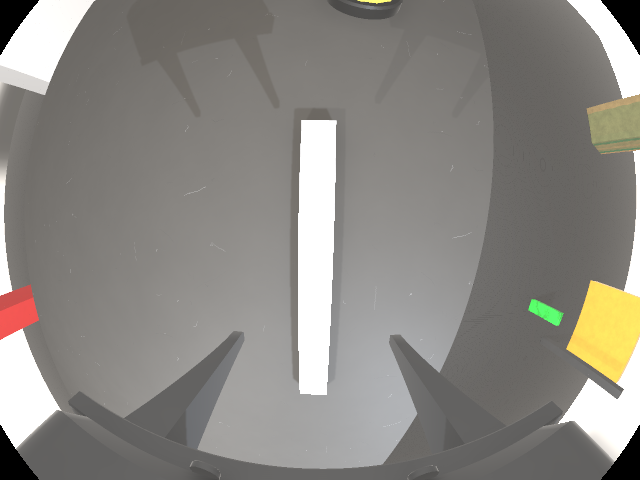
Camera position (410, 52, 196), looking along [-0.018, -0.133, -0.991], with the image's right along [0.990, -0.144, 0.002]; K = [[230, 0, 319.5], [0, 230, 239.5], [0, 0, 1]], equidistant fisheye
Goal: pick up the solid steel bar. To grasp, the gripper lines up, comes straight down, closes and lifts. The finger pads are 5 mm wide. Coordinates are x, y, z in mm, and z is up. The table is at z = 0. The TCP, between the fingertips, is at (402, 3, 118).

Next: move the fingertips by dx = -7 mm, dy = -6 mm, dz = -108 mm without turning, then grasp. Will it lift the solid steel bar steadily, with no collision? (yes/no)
yes
